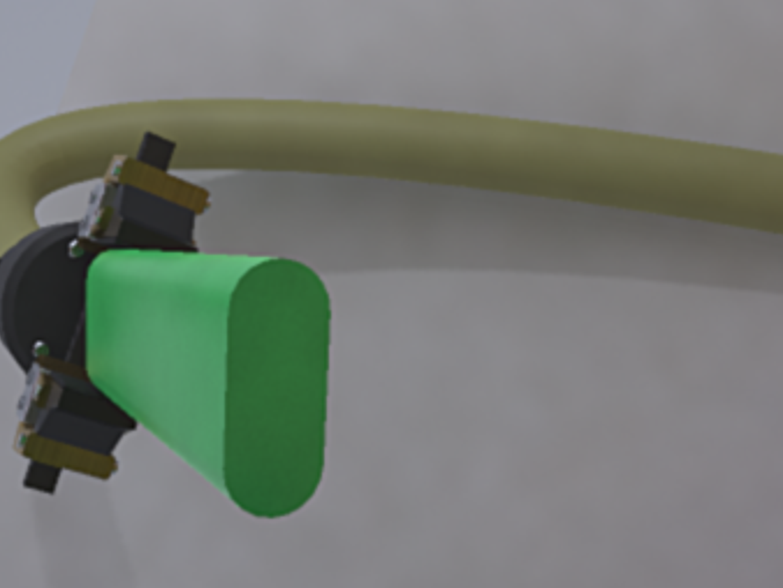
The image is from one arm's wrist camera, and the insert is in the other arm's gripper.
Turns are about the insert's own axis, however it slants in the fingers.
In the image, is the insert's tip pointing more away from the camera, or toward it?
Toward
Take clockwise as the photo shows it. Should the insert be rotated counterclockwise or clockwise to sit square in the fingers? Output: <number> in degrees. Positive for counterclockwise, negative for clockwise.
-19
